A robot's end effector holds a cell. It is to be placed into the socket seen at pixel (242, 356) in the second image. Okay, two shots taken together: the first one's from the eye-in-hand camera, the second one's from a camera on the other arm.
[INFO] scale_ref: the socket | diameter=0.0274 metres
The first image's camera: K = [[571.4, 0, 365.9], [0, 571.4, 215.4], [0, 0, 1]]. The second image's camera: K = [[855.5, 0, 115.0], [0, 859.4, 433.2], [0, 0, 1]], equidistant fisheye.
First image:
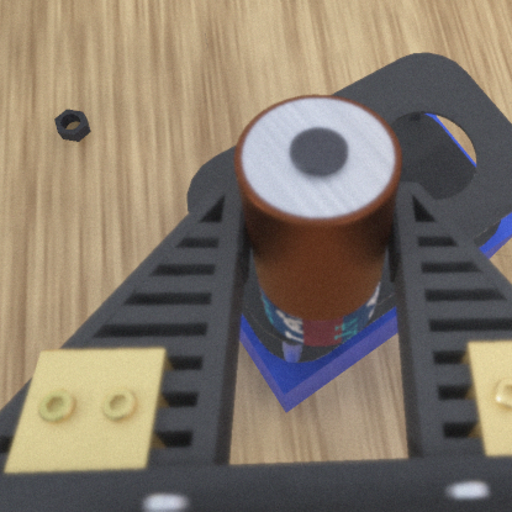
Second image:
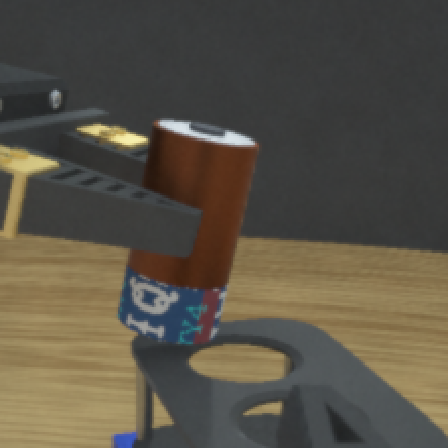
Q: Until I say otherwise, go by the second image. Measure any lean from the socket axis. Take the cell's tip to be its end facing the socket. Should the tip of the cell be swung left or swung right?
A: It should be swung right.
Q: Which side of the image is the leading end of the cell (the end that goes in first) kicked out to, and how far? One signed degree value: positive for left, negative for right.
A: 11°
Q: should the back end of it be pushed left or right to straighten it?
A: left
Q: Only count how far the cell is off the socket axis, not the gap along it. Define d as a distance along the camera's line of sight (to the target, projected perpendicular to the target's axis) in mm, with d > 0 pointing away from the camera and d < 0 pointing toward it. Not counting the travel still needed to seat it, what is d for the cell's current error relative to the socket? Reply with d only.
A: 5
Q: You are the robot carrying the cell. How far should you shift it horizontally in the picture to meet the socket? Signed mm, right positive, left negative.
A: +19 mm
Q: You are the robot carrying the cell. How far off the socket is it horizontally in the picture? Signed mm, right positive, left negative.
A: -19 mm
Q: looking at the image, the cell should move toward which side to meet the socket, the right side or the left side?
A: the right side
